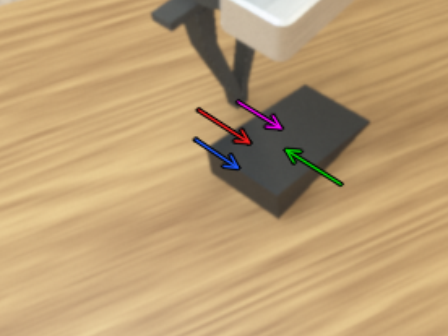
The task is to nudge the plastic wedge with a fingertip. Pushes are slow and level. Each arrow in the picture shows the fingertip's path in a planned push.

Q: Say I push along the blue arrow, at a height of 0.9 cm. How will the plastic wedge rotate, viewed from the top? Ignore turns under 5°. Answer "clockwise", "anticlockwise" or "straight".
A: anticlockwise
